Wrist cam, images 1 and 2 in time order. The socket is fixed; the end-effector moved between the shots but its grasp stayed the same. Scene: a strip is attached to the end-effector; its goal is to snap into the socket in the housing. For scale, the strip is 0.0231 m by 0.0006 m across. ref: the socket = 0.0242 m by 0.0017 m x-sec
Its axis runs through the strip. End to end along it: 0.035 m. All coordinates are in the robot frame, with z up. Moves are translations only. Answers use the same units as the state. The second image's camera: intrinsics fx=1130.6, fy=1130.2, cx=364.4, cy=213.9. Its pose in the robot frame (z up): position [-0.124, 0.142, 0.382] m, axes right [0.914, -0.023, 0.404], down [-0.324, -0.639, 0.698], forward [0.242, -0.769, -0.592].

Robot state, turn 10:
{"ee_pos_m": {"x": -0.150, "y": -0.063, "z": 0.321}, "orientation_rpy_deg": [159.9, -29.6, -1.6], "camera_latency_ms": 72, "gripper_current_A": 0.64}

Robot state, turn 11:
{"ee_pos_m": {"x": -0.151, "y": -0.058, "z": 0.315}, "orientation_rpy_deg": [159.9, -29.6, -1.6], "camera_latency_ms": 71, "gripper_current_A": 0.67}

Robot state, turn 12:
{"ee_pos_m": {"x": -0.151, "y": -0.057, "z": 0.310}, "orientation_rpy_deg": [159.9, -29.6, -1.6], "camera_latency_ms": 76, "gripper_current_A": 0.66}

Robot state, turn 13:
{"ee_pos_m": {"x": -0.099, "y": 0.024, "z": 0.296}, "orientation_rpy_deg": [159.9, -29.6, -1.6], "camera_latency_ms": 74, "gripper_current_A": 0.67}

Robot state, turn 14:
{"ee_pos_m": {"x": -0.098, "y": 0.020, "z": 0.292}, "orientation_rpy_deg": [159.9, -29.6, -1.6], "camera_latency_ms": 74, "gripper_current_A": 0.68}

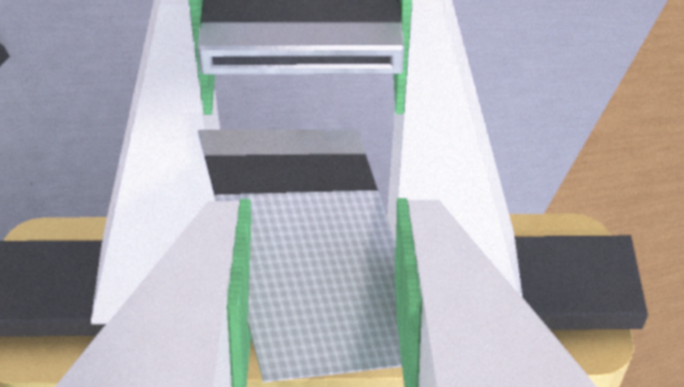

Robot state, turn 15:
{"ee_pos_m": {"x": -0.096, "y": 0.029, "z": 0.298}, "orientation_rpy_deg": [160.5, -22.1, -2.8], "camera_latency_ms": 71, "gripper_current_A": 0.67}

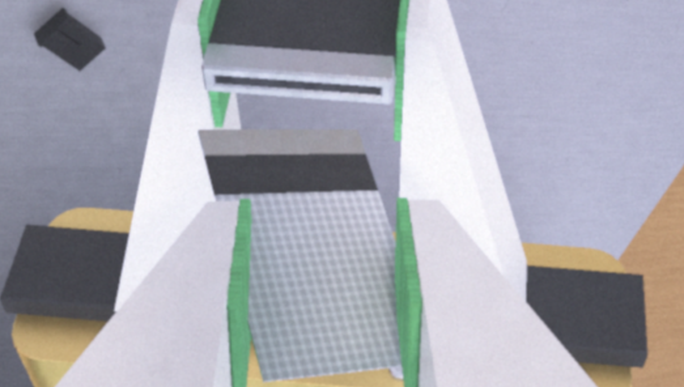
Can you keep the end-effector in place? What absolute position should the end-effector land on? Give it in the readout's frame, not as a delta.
{"x": -0.096, "y": 0.029, "z": 0.298}
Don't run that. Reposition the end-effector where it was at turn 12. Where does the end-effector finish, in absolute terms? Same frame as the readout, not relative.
{"x": -0.151, "y": -0.057, "z": 0.310}
